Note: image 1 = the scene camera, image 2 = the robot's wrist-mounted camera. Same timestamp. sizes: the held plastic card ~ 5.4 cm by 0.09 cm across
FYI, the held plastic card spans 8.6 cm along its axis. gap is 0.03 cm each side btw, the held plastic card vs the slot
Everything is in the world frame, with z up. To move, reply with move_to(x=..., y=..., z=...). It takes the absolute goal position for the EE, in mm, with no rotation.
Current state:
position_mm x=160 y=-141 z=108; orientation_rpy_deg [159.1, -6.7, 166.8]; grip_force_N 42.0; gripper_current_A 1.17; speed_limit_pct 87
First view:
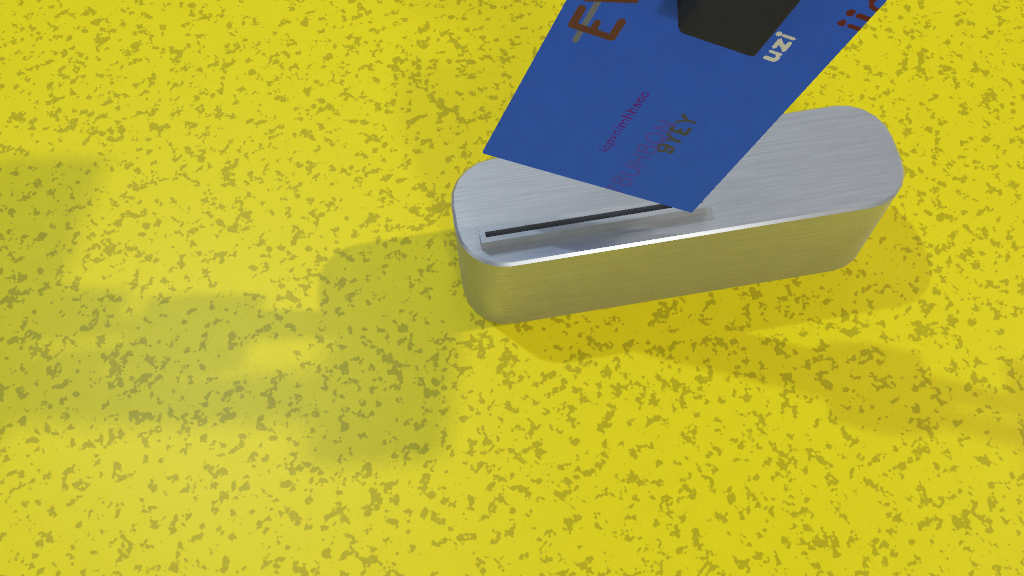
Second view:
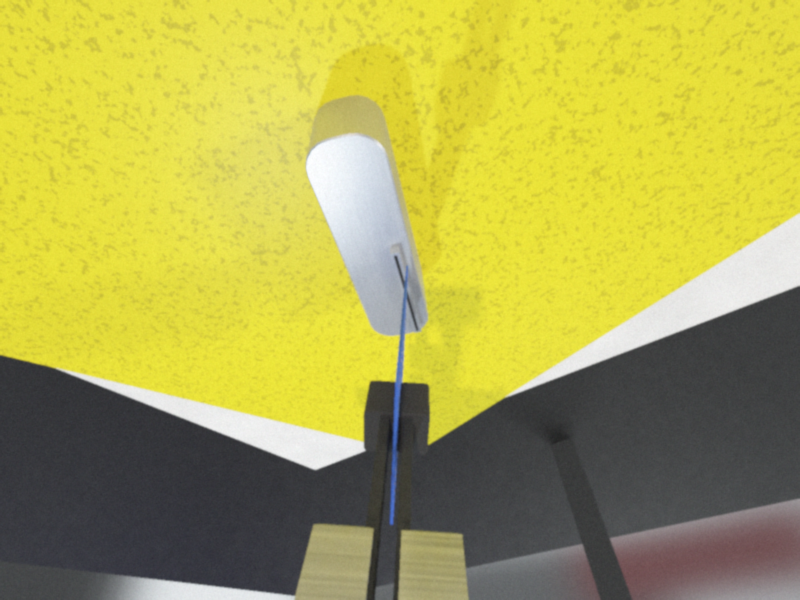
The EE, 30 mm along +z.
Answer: move_to(x=160, y=-141, z=138)
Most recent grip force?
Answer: 42.0 N
